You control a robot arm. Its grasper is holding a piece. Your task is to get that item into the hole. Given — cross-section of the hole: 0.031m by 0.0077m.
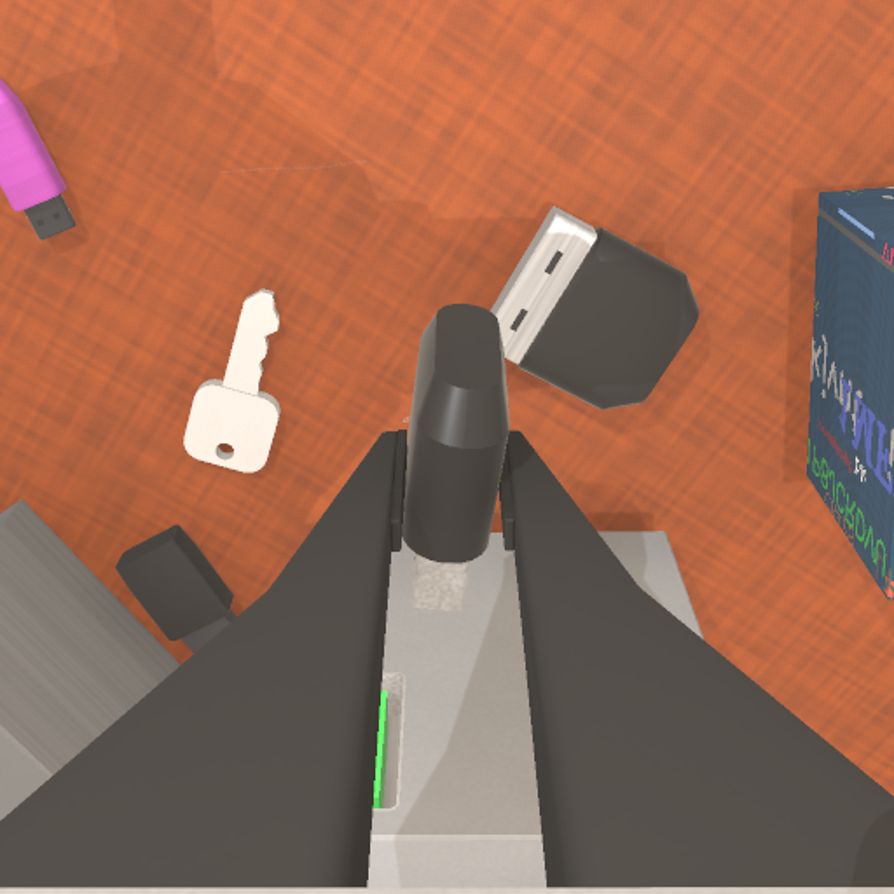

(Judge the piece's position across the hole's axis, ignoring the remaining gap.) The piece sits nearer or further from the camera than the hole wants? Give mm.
Further, 3.7 mm.

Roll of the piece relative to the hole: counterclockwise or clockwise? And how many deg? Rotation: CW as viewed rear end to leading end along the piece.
0 degrees

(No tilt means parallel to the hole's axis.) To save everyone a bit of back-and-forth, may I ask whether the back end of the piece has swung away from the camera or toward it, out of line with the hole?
Toward

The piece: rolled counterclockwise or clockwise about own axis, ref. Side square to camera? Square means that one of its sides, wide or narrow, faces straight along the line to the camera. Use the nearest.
counterclockwise

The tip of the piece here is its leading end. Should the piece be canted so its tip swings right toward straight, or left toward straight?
Right

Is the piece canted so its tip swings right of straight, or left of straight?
Left
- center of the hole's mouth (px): (376, 736)
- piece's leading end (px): (438, 540)
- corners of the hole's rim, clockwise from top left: (359, 674), (403, 674), (396, 808), (344, 808)
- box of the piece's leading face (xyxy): [410, 477, 462, 613]
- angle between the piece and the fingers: 81 degrees
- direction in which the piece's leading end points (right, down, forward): [-0.11, 0.86, 0.49]
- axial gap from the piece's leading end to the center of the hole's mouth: 33.7 mm
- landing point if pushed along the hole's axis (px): (441, 717)
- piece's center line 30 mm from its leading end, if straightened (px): (434, 359)
